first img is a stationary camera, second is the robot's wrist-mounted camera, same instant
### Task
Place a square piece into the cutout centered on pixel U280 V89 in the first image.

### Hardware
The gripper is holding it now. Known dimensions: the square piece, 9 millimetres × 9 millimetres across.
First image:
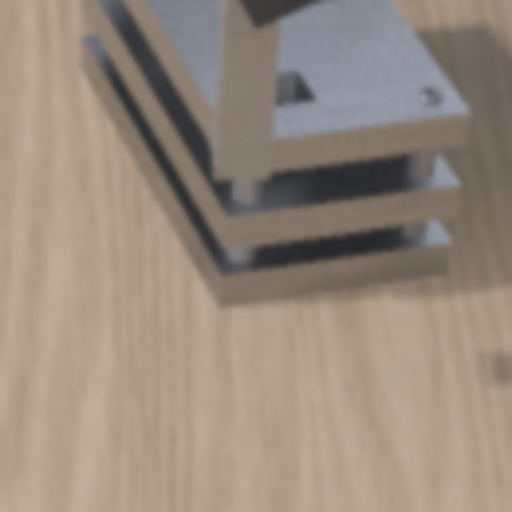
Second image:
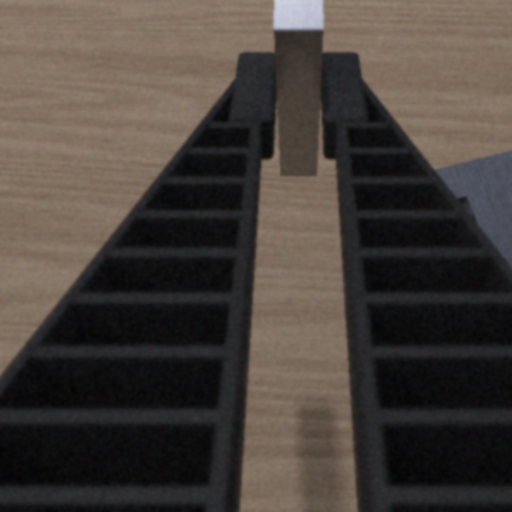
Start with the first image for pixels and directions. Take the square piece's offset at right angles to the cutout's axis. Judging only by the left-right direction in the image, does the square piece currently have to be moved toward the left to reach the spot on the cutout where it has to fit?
No
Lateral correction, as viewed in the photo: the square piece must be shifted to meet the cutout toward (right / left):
Right
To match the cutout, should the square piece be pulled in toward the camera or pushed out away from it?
Pushed out
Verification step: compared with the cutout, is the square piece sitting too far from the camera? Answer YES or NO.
NO
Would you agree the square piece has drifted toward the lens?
Yes
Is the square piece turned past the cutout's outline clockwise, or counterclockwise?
clockwise
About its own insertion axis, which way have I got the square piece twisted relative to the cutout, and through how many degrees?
Clockwise, through 14 degrees.
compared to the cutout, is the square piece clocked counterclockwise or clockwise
clockwise
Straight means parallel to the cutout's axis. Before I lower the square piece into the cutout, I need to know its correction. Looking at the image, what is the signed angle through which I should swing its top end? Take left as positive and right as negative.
-2°
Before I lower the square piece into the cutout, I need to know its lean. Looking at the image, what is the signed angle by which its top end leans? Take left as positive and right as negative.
2°
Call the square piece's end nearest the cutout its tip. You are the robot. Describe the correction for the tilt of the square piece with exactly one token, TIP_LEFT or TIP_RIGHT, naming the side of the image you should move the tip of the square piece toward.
TIP_LEFT
